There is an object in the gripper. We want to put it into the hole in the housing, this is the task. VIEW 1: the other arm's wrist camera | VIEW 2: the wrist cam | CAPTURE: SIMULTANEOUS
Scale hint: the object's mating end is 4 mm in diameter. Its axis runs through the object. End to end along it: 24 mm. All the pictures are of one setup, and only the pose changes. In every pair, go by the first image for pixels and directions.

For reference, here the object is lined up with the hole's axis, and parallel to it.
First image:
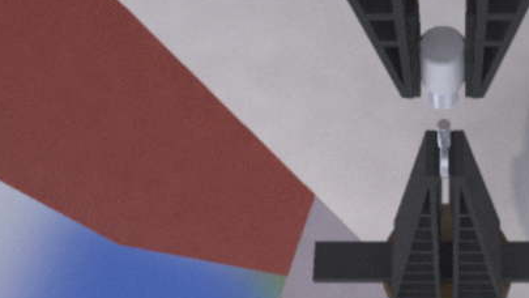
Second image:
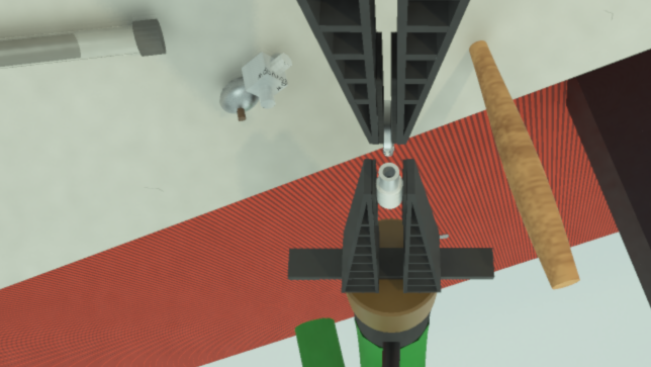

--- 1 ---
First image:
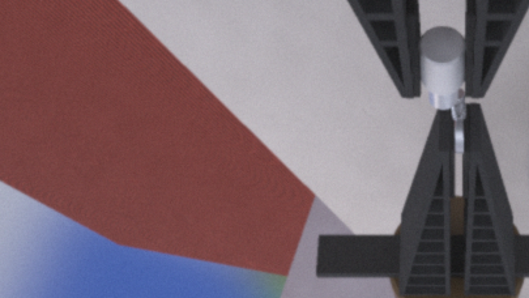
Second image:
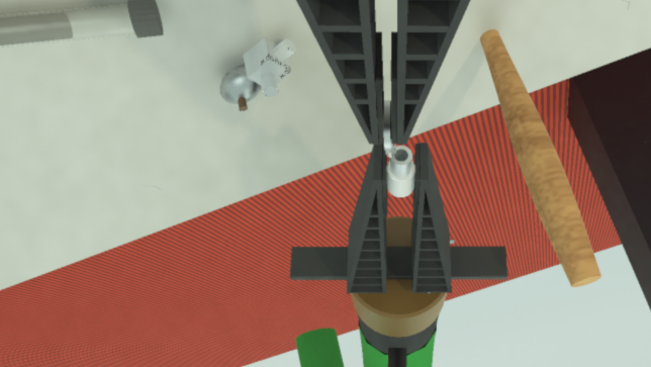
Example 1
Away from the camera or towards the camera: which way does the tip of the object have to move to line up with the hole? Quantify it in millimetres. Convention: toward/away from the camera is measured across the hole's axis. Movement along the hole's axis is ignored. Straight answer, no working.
Towards, 0.9 mm

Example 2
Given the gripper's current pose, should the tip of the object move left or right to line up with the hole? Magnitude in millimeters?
Left, 3.8 mm
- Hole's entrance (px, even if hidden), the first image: (443, 96)
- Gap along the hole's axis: 0.2 mm

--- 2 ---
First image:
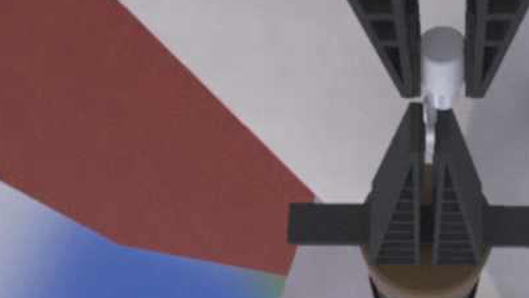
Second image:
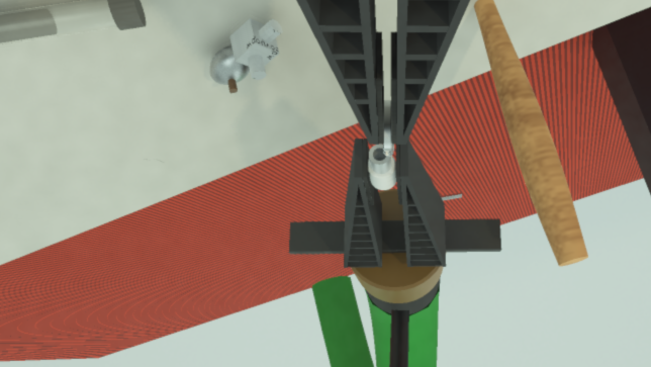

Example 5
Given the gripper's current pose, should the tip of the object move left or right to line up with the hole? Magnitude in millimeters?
Right, 3.4 mm
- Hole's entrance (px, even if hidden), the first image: (443, 96)
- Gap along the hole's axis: 2.3 mm

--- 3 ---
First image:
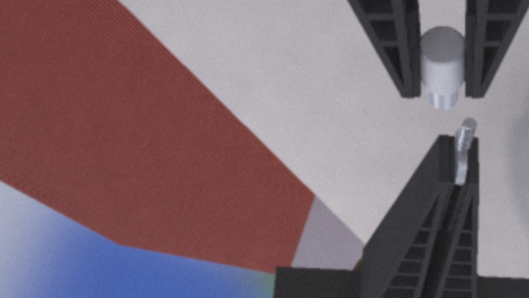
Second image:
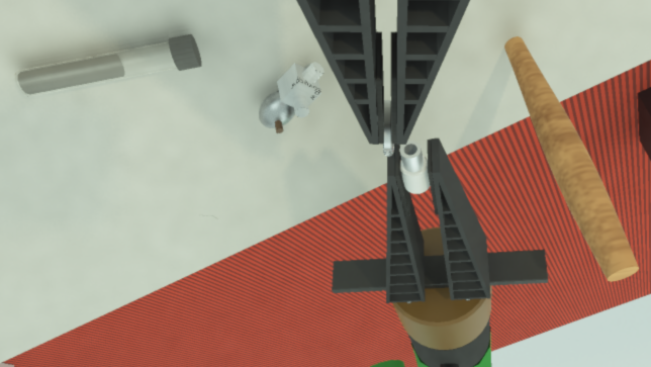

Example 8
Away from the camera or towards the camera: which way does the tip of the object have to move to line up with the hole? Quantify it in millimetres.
Away, 4.6 mm

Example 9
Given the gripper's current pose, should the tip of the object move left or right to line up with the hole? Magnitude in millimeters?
Left, 7.3 mm
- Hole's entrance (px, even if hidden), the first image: (443, 96)
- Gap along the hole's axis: 6.3 mm
